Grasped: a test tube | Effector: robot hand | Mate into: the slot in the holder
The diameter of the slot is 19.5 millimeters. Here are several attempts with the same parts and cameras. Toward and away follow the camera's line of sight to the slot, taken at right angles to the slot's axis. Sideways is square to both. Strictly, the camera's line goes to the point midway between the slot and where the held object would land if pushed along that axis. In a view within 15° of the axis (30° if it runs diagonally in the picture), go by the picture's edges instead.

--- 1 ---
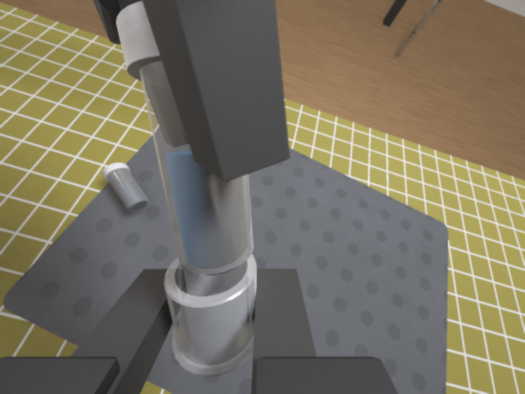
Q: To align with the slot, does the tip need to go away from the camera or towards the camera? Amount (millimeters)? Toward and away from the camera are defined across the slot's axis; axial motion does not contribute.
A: 3.1 mm away

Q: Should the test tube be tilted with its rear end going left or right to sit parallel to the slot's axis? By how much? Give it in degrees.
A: 1.9° right
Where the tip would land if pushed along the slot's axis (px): (220, 273)
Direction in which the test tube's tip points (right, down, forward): [0.05, 0.96, 0.29]

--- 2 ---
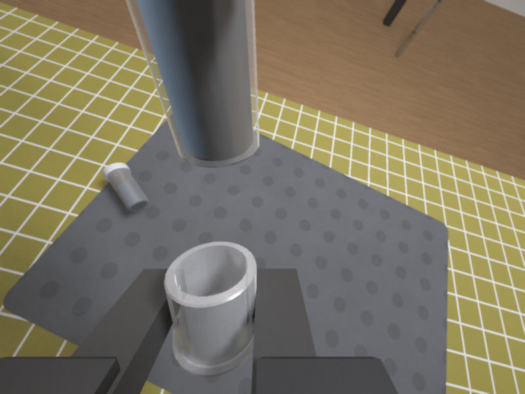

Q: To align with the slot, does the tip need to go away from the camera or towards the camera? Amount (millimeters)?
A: 1.8 mm towards

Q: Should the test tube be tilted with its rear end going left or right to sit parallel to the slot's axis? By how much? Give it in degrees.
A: 6.5° right
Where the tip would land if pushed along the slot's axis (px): (228, 259)
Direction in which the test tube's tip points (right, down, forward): [0.02, 0.75, 0.66]

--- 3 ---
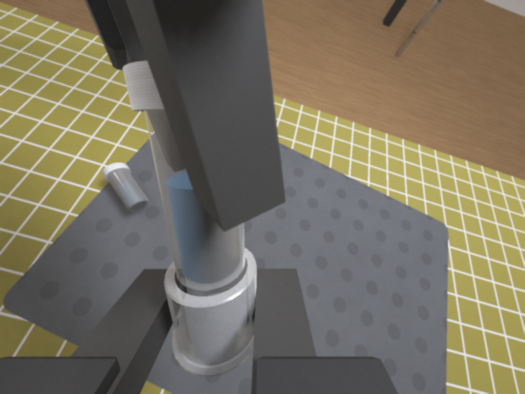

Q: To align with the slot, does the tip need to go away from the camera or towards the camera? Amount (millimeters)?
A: 0.0 mm

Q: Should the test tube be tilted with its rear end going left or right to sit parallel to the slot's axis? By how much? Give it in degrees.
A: 0.0°
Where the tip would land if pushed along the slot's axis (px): (212, 266)
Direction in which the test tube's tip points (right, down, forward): [0.00, 0.93, 0.36]

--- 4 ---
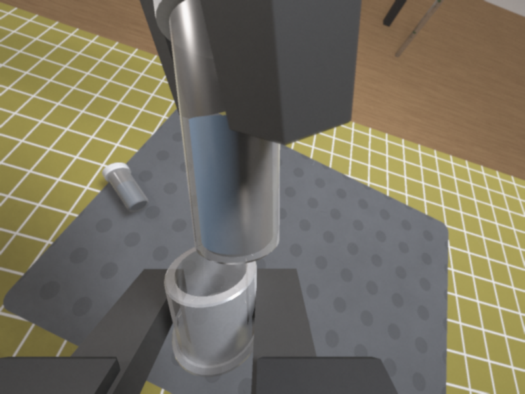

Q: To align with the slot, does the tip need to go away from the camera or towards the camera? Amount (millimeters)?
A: 8.5 mm away

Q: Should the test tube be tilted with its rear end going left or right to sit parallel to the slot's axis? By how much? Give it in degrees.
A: 0.5° left
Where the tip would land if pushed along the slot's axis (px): (240, 286)
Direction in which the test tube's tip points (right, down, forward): [0.02, 0.97, 0.25]

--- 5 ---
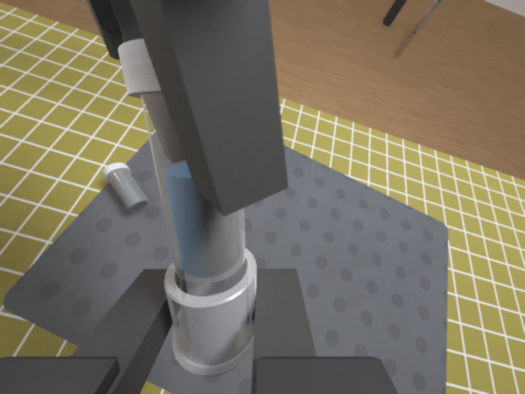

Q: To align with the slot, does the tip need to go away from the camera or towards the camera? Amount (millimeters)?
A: 0.5 mm away

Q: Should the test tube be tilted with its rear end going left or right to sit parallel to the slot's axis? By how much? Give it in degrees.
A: 0.0°
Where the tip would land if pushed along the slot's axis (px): (212, 267)
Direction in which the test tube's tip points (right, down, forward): [0.00, 0.93, 0.36]

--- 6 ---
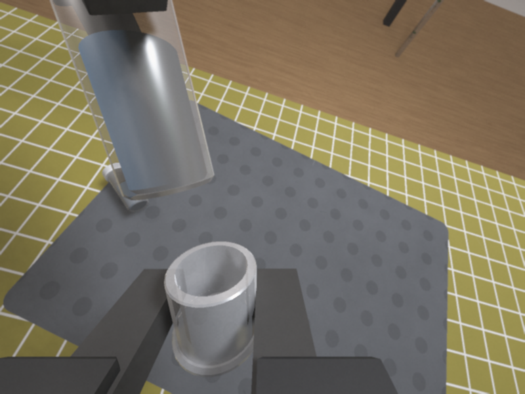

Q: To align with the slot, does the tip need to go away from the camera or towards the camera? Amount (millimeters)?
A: 1.1 mm away

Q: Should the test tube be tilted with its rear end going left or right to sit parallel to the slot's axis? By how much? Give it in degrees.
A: 7.1° right
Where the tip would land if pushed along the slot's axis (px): (188, 275)
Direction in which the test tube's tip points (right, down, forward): [0.18, 0.95, 0.24]

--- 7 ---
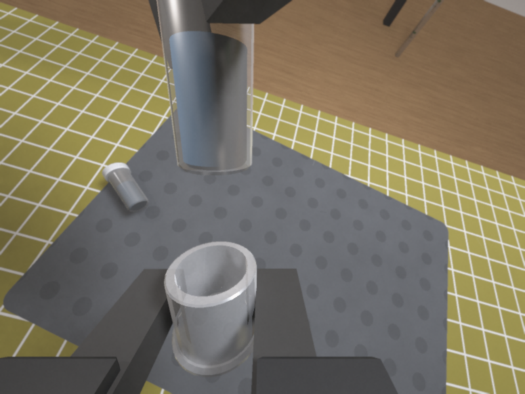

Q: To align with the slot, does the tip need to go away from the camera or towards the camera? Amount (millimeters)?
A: 5.1 mm towards

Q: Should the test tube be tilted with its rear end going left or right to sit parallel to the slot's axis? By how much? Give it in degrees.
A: 1.7° left
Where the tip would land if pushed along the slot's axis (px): (223, 252)
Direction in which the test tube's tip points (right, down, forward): [-0.04, 0.93, 0.37]

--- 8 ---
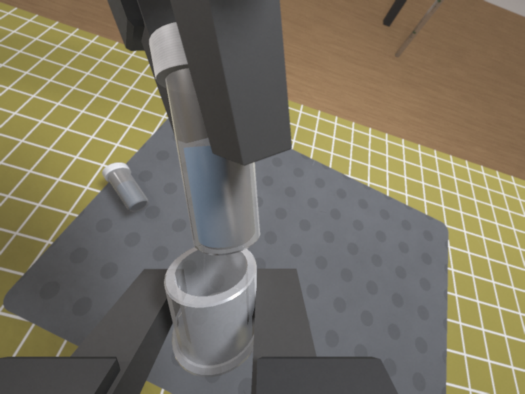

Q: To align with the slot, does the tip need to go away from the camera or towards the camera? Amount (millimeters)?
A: 1.8 mm towards

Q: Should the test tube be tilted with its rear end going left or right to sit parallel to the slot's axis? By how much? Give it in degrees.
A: 2.2° right
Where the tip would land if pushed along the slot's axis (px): (229, 259)
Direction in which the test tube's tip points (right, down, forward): [0.07, 0.97, 0.24]
